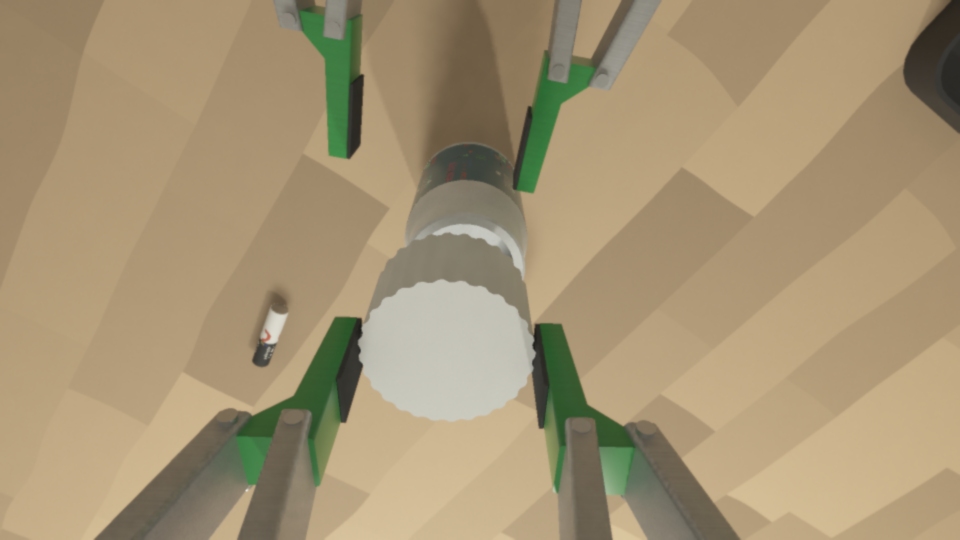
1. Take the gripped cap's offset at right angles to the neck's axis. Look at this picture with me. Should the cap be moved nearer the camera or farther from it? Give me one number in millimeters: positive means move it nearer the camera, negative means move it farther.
-0.7 mm

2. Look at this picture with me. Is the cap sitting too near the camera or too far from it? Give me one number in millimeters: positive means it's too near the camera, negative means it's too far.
+0.7 mm

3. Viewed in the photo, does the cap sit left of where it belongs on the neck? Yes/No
Yes

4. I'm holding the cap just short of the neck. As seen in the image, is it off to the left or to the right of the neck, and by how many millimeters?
To the left, 3.7 mm

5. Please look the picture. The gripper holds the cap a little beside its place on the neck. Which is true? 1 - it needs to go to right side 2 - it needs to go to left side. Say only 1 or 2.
1
